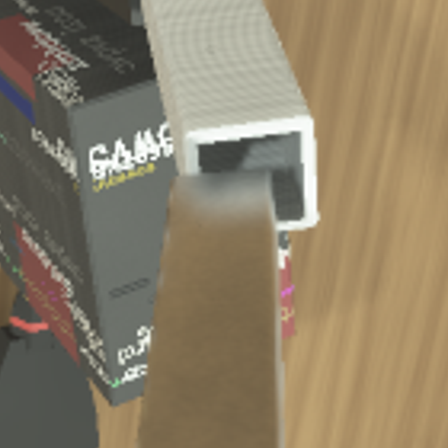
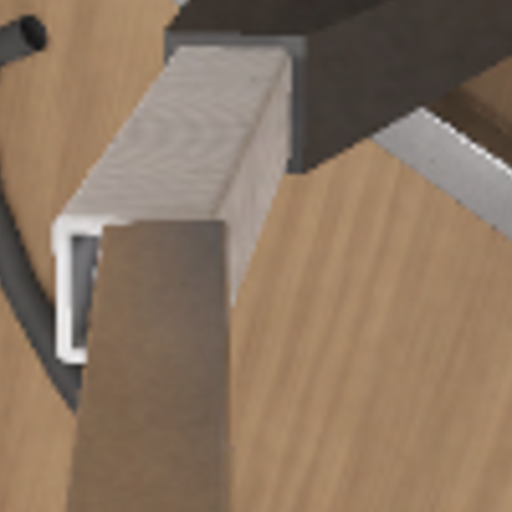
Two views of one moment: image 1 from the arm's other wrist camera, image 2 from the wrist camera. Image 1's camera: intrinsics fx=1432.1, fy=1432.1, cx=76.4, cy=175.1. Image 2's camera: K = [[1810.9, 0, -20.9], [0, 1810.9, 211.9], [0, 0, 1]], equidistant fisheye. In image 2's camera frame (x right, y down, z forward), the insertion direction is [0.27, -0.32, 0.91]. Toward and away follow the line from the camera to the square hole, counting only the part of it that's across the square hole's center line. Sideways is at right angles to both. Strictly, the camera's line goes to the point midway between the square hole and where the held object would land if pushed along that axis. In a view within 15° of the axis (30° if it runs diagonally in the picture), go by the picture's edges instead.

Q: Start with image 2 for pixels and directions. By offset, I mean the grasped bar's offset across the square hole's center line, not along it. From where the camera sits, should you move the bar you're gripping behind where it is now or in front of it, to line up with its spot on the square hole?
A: Behind
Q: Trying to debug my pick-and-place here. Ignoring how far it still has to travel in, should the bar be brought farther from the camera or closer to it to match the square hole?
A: Farther
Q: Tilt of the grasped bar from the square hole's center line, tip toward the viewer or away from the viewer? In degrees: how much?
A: 1.5 degrees toward
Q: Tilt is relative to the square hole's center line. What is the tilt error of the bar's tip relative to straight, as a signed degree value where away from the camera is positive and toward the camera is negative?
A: -1.5°
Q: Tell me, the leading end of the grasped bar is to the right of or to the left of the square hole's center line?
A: right
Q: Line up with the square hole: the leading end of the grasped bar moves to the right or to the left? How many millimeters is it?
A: 1.8 mm left
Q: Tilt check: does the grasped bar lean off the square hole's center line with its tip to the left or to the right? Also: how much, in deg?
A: 10.4 degrees left
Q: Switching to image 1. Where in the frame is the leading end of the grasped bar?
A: (225, 217)
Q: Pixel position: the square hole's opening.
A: (252, 182)
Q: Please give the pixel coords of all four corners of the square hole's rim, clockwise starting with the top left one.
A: (197, 143), (301, 130), (305, 219), (205, 232)
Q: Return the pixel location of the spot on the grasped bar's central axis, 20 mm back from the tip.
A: (220, 318)
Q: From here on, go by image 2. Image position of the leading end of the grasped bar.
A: (166, 277)
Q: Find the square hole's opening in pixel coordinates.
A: (131, 296)
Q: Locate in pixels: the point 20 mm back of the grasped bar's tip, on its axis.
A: (159, 406)
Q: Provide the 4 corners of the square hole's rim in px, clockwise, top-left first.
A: (68, 233), (194, 240), (194, 359), (71, 350)
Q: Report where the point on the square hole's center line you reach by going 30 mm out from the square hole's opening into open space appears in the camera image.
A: (44, 458)
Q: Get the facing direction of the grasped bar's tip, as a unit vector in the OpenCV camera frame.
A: [0.11, -0.42, 0.90]
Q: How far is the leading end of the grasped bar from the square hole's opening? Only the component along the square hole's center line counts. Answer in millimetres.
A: 1.9 mm
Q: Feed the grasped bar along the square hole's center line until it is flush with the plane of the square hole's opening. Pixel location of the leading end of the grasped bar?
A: (170, 269)
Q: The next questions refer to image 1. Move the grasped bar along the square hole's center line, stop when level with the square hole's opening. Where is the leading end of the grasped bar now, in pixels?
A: (222, 207)
